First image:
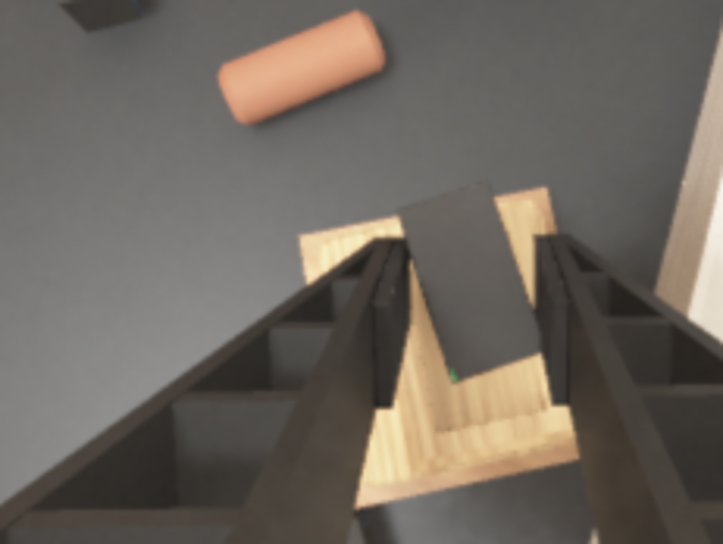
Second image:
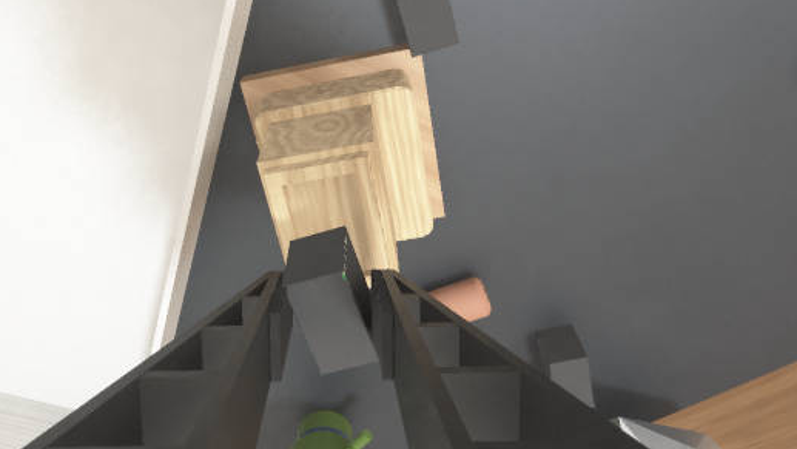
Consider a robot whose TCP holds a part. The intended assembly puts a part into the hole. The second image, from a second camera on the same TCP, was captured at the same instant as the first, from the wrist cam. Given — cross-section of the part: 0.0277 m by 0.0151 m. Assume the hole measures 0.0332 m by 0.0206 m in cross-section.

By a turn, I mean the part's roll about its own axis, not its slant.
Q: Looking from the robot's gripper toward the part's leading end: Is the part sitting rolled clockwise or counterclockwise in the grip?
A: counterclockwise
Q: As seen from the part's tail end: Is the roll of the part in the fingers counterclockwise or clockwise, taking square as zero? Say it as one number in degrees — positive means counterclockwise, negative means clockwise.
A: +18
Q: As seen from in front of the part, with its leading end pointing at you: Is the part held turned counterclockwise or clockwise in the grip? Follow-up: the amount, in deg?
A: clockwise, 18°
